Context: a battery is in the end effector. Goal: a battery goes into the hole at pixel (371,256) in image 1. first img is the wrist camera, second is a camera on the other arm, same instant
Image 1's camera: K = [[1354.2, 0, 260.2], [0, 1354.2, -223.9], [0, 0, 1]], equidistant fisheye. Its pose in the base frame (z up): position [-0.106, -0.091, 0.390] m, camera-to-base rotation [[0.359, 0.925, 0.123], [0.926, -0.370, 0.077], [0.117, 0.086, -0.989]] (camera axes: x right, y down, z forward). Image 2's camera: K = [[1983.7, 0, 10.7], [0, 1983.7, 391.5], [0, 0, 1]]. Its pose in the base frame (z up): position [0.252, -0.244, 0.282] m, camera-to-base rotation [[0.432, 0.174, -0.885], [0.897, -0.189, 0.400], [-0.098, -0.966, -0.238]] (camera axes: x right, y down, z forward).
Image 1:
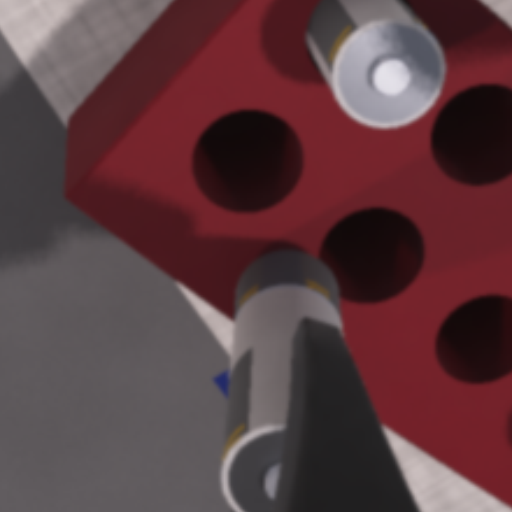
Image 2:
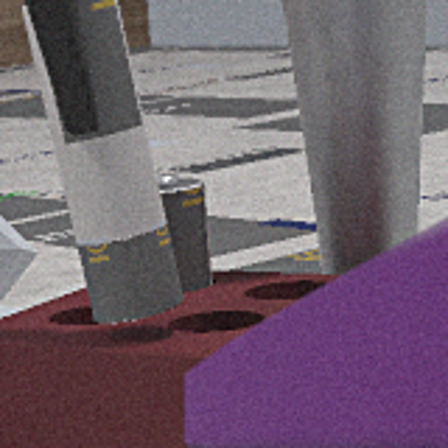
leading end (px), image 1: (287, 295)
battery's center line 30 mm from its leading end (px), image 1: (288, 394)
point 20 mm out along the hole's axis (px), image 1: (401, 320)
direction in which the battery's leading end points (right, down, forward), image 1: [0.02, -0.03, 1.00]
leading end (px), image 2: (139, 311)
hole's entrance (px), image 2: (216, 321)
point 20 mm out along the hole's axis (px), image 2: (207, 196)
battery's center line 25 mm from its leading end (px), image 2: (103, 155)
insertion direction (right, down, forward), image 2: [0.10, 0.97, 0.24]
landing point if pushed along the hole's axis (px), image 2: (141, 334)
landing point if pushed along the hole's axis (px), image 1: (283, 284)

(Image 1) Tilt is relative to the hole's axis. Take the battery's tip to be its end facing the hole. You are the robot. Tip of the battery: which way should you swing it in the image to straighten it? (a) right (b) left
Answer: b

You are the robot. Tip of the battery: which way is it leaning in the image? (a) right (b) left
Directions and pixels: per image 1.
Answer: a

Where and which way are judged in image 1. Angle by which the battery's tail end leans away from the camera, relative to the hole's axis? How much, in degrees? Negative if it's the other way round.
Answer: -5

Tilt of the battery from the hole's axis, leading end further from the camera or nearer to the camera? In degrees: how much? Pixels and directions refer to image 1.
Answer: further, 5°
